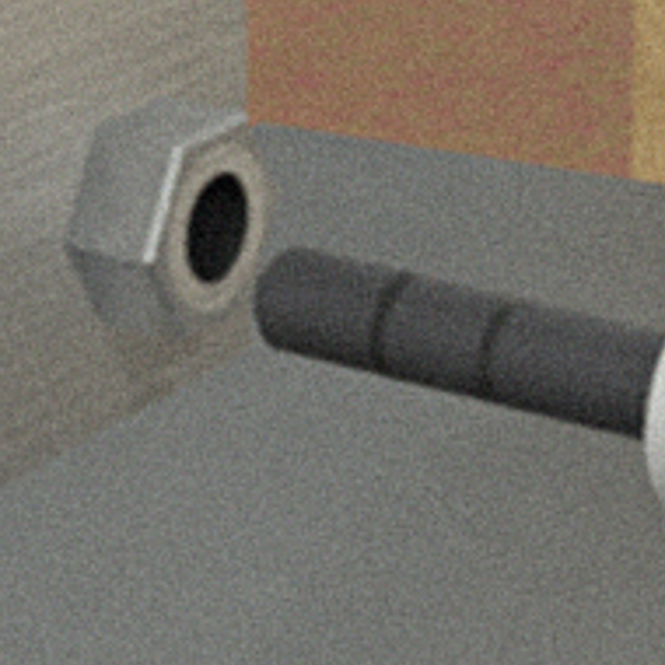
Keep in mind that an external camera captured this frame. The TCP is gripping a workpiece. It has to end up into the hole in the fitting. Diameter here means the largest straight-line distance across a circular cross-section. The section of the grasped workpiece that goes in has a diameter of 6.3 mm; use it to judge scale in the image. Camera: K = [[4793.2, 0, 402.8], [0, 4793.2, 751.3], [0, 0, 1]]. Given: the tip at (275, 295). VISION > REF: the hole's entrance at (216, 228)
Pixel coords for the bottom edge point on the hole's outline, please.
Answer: (204, 284)
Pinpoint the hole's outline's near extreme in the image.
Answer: (186, 221)
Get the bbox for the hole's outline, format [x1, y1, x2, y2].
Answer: [183, 171, 249, 285]
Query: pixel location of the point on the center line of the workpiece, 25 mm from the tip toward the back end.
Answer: (633, 381)
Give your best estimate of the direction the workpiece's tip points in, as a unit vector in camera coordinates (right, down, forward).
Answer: [-0.82, -0.24, 0.51]
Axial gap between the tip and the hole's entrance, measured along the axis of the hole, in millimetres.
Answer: 8.8 mm
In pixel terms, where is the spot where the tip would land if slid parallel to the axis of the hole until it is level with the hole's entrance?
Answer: (153, 266)
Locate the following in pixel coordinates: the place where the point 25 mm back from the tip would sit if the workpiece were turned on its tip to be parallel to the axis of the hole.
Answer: (641, 379)
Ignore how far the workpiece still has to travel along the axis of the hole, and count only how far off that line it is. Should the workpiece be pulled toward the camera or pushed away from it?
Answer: pushed
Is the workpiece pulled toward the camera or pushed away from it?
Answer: pulled
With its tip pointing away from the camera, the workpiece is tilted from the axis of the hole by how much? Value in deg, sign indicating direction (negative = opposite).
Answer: 2
